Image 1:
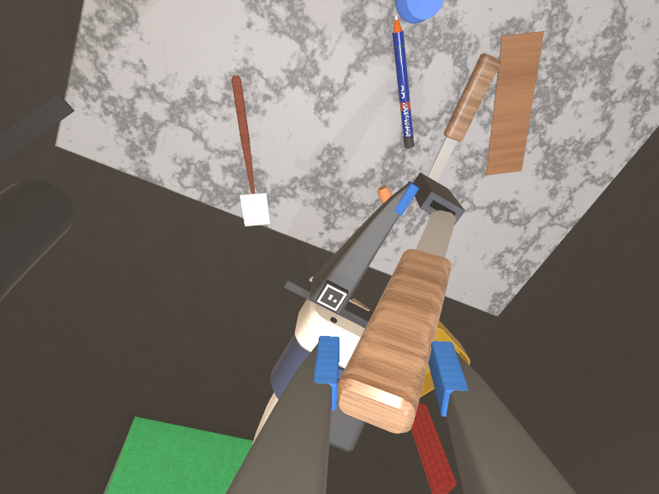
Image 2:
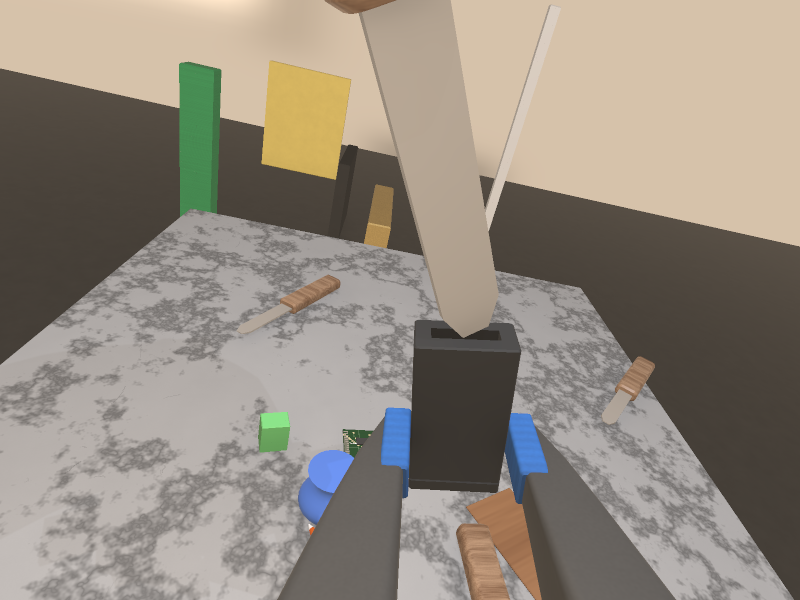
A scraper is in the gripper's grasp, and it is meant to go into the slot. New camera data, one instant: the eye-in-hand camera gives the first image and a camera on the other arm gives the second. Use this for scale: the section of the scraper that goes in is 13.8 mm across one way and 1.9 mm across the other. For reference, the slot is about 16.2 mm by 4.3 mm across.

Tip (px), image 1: [445, 212]
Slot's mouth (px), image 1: [442, 209]
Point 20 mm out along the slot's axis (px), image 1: [449, 221]
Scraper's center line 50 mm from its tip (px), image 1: [432, 246]
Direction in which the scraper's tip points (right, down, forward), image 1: [0.37, -0.41, 0.83]
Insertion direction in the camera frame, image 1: [0.06, -0.41, 0.91]
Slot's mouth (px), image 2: [465, 334]
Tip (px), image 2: [474, 330]
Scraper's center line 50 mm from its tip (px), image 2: [429, 120]
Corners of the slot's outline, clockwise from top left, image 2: [431, 328], [499, 330], [501, 340], [431, 337]
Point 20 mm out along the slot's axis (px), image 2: [473, 255]
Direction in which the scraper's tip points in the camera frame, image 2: [0.25, 0.76, 0.61]
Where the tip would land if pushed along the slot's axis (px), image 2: [474, 335]
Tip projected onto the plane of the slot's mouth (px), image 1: [445, 211]
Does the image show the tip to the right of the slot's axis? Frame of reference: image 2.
Yes
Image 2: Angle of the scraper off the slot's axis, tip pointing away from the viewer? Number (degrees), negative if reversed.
+13
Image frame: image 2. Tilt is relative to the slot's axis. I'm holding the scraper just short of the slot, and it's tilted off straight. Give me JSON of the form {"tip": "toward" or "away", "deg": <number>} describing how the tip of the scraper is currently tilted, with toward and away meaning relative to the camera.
{"tip": "away", "deg": 13}
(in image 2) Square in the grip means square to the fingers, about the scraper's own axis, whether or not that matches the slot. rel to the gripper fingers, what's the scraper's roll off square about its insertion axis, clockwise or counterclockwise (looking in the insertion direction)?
clockwise
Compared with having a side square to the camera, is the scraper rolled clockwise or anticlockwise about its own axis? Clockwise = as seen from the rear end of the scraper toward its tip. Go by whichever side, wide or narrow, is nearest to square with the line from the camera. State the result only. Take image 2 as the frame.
Anticlockwise
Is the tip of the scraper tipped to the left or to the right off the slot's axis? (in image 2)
Right
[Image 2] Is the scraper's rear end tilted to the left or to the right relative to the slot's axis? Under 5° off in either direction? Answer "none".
Left
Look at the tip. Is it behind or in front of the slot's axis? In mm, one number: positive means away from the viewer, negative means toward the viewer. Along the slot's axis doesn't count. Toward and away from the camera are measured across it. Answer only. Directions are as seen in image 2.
0.0
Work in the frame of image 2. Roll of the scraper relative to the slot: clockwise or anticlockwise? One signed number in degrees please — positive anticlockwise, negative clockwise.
+22
